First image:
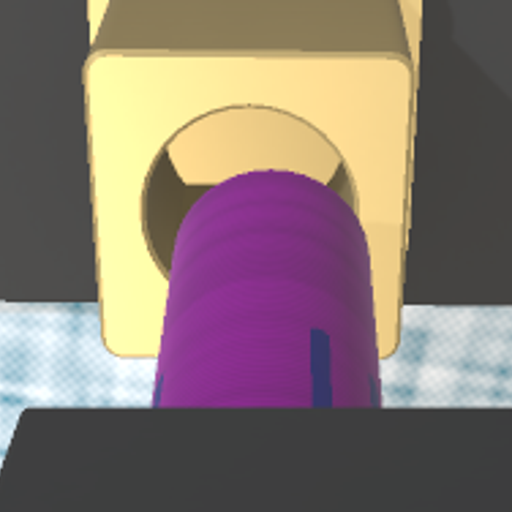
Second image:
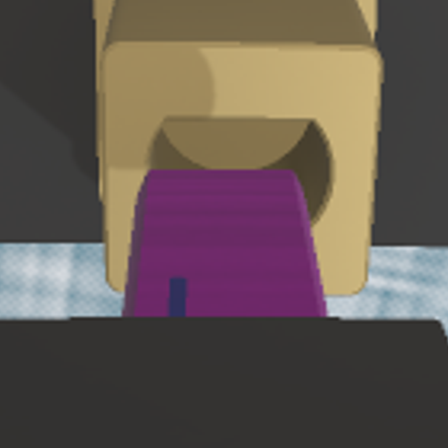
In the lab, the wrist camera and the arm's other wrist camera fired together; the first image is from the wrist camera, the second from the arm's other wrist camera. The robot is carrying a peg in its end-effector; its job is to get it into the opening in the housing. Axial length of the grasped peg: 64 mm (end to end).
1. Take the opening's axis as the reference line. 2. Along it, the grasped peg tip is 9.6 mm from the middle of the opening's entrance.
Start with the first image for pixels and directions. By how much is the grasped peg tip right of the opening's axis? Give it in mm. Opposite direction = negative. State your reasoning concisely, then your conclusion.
Tip at [271, 265], opening at [250, 216]
Gap along the axis ≈ 9.6 mm
Pushed straight in, it lands at [273, 217]
Its miss has a component of 23.0 px right
Scale that way ≈ 13.01 px/mm
Offset = 23.0 / 13.01 = 1.8 mm
So: 1.8
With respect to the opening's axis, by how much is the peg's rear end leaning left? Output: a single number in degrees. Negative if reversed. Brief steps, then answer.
Tip at [271, 265]
10 mm back along its center line: [269, 330]
If it were straight, that would be at [270, 324]
The difference has a component of 0.0 px right
At about 15.0 px/mm, that's 0.0 / 15.0 = 0.0 mm
Its rear end leans asin(0.0 / 10) = 0° that way
So: 0
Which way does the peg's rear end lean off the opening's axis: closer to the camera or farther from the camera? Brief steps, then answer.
If it were straight, the peg would be seen about 22° from end-on
It's seen about 25° from end-on
Its rear end leans 25 - 22 = 3° farther from the camera, so its tip points closer to the camera
So: farther
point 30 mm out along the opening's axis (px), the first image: [239, 394]
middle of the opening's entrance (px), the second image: [239, 174]
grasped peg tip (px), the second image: [220, 215]
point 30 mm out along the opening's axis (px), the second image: [249, 331]
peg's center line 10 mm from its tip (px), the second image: [222, 261]
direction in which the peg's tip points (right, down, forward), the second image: [0.00, -0.56, 0.83]
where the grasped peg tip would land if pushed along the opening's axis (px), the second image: [219, 173]
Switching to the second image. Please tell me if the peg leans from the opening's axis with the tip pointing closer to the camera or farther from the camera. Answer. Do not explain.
farther
